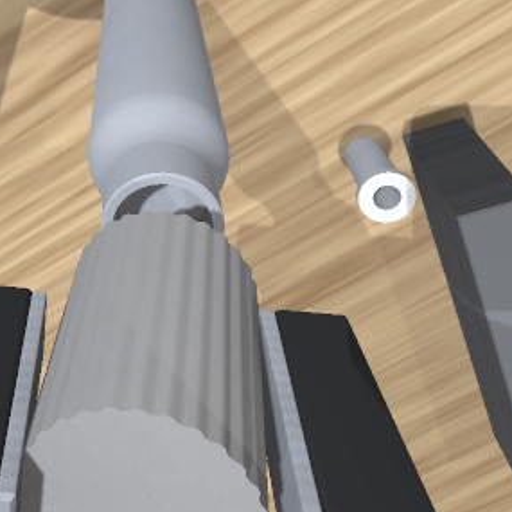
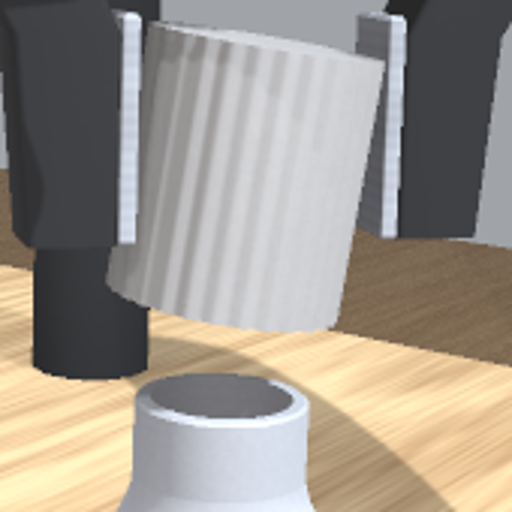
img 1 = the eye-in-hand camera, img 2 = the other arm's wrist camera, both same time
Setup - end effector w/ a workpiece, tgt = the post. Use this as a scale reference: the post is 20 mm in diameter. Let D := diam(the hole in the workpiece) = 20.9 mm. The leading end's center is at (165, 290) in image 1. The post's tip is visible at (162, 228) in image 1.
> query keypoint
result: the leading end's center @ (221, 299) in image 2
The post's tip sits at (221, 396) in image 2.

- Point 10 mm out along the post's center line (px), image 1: (165, 276)
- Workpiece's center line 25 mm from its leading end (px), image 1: (144, 466)
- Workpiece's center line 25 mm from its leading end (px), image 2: (259, 83)
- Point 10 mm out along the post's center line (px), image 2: (224, 311)
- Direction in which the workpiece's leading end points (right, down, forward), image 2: [-0.16, 0.98, 0.14]
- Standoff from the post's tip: 0.0110 m
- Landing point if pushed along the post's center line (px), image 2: (217, 392)
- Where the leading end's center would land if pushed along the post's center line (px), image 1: (161, 236)
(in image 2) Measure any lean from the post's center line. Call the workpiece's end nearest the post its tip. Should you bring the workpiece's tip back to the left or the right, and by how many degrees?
The right, 8°
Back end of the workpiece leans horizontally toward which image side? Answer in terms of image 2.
Right
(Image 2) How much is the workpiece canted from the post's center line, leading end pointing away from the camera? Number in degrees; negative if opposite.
-2
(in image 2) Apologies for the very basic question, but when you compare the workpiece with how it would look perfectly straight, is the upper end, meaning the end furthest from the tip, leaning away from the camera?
Yes
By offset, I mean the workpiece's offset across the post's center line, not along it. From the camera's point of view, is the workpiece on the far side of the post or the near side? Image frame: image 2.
The far side
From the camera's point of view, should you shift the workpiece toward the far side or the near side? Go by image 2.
The near side
